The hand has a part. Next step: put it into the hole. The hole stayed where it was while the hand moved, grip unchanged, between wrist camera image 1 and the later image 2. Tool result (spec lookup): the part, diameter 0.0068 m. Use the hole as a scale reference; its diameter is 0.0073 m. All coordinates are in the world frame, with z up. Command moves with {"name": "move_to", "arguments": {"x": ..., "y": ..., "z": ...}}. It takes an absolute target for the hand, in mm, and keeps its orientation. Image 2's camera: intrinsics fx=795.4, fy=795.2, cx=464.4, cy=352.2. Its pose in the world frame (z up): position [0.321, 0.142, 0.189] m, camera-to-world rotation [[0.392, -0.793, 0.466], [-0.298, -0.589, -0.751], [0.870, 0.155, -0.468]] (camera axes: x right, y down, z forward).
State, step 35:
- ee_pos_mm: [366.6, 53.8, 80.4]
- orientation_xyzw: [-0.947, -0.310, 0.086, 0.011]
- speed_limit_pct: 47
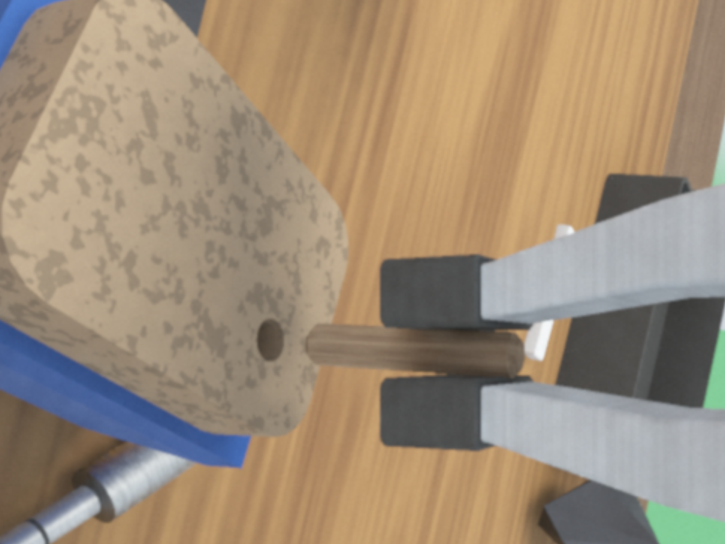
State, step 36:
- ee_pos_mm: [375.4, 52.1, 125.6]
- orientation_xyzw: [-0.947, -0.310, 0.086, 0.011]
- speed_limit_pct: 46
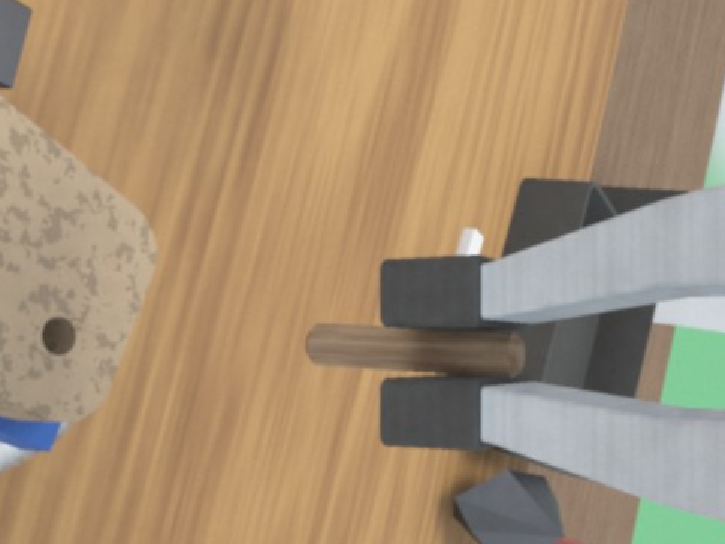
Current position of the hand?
[375.4, 52.1, 125.6]

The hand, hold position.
{"name": "move_to", "arguments": {"x": 375.4, "y": 52.1, "z": 125.6}}

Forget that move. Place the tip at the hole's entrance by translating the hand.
{"name": "move_to", "arguments": {"x": 365.9, "y": 53.6, "z": 71.8}}
